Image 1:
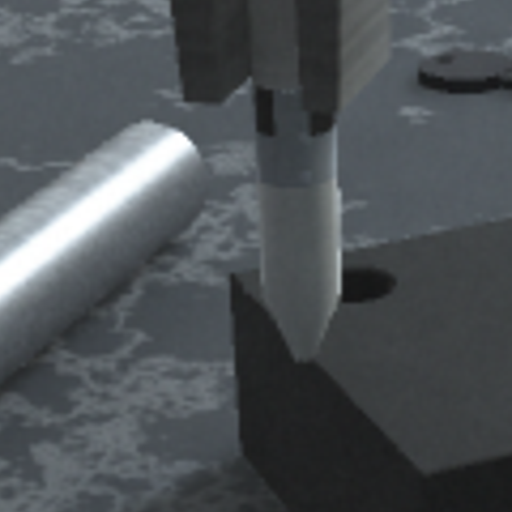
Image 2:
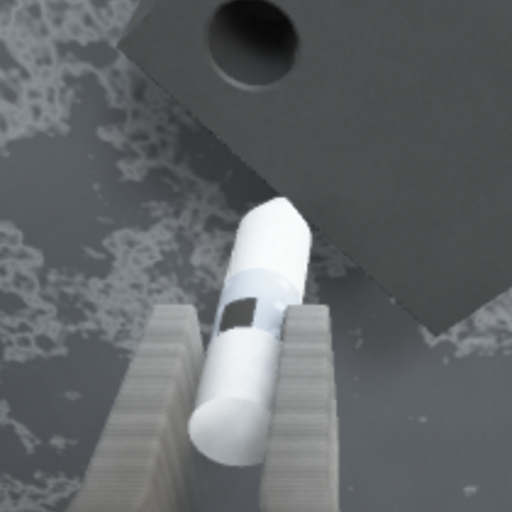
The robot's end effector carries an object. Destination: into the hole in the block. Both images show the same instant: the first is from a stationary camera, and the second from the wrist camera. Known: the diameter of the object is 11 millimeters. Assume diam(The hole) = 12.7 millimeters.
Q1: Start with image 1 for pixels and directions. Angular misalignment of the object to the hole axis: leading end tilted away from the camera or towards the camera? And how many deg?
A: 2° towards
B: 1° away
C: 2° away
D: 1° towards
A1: A
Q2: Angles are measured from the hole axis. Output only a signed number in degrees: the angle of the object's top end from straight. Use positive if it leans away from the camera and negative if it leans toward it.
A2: 2
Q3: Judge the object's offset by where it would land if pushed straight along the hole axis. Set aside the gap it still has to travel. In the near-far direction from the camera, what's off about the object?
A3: It's too near the camera.
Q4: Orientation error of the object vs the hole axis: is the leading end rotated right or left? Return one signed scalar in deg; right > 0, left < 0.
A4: -1
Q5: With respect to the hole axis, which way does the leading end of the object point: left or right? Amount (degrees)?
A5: left, 1°
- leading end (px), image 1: [304, 357]
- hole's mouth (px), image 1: [350, 284]
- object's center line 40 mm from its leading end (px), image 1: [293, 82]
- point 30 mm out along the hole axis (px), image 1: [341, 94]
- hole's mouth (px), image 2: [252, 44]
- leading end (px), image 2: [281, 204]
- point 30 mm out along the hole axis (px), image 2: [223, 149]
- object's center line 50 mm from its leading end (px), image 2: [239, 410]
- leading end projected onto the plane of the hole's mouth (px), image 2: [281, 203]
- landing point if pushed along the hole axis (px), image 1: [304, 358]
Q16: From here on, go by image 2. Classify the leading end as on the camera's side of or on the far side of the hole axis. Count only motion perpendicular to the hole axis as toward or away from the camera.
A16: far side
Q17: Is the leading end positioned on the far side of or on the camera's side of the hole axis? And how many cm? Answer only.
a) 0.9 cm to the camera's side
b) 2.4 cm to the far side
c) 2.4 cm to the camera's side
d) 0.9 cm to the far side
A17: b
